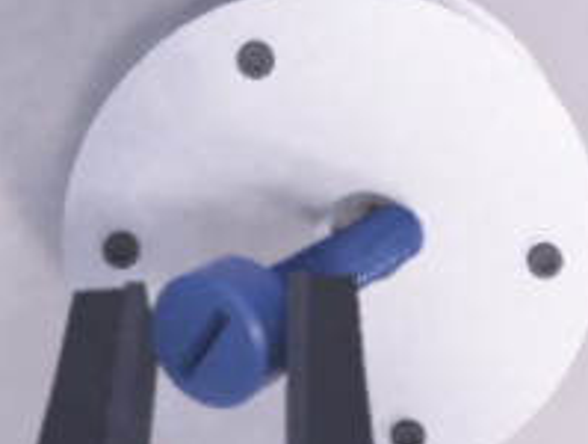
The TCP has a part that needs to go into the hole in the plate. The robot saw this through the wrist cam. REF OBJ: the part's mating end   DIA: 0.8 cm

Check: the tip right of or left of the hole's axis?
right
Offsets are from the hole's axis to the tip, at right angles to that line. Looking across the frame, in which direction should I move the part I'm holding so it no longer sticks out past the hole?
To the left.
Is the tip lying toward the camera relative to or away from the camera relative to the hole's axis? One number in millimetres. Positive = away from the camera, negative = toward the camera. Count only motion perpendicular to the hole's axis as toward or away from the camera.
-1.2
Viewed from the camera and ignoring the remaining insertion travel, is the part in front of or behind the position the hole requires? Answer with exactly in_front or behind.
in_front
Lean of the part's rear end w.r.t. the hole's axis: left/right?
left
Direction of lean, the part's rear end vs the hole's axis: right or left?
left
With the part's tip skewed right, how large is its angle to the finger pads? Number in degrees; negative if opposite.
31
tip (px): (399, 231)
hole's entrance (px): (365, 238)
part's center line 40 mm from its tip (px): (217, 336)
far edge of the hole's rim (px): (367, 271)
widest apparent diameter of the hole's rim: 70 px
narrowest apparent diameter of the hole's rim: 66 px
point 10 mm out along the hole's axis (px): (365, 262)
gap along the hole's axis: 2.0 mm
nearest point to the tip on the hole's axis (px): (365, 242)
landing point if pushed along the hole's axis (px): (399, 227)
